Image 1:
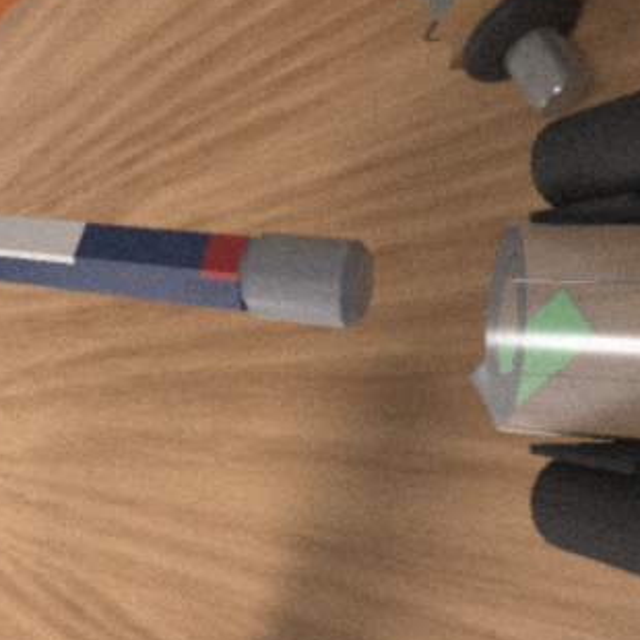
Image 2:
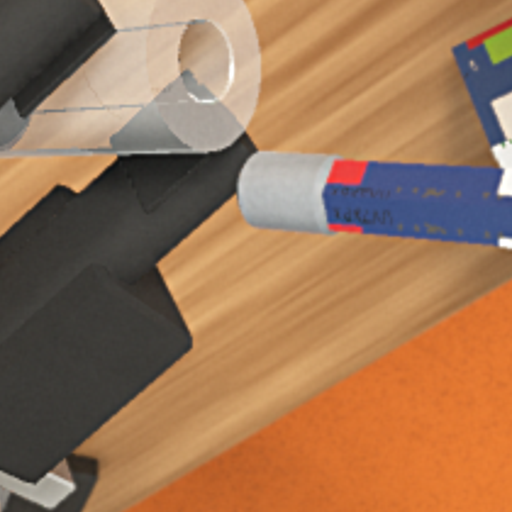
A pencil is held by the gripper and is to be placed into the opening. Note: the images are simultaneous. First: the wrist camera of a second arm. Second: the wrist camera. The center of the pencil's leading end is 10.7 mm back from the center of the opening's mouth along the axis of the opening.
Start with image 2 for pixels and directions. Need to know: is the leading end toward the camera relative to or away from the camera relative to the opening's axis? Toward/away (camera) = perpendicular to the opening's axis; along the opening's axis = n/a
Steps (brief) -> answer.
Image 2: leading end at (253, 189), opening at (207, 61)
Image 1: leading end at (363, 285), opening at (508, 326)
Let g be the gap along the axis, d the offset away from image 2's camera, and s the offset downward in image 2
s ≈ 15.2 mm
In image 2 it looks 3.8 mm out along the axis: 0.78 g + 0.62 d - 0.04 s = 3.8
In image 1 it looks 13.4 mm out along the axis: 0.98 g - 0.1 d + 0.15 s = 13.4
Solving: g = 10.7 mm, d = -6.4 mm
Answer: Toward
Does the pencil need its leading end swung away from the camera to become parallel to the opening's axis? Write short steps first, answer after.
Leading end at (253, 189)
20 mm back along its center line: (412, 200)
If it were straight, that would be at (408, 188)
The difference has a component of 4.0 px away from the camera
At about 4.76 px/mm, that's 4.0 / 4.76 = 0.8 mm
Its rear end leans asin(0.8 / 20) = 2° that way, so its leading end points toward the camera
Answer: Yes
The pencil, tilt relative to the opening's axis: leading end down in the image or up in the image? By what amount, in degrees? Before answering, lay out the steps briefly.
Leading end at (253, 189)
20 mm back along its center line: (412, 200)
If it were straight, that would be at (408, 188)
The difference has a component of 13.2 px down in the image
At about 9.64 px/mm, that's 13.2 / 9.64 = 1.4 mm
Its rear end leans asin(1.4 / 20) = 4° that way, so its leading end points up in the image
Answer: Up, 4 degrees
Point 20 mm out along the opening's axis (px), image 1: (328, 318)
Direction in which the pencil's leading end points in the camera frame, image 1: [0.88, 0.12, -0.47]
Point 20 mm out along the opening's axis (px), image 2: (346, 48)
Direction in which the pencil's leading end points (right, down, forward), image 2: [-0.84, -0.07, 0.54]
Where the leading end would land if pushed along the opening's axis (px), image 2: (181, 189)
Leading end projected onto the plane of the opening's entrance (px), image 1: (477, 288)
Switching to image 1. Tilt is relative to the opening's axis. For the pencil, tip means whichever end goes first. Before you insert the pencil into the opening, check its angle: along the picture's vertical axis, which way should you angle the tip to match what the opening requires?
Up
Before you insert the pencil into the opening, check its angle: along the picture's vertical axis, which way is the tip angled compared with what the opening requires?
Down
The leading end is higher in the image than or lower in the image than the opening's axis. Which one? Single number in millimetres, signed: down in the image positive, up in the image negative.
-3.6
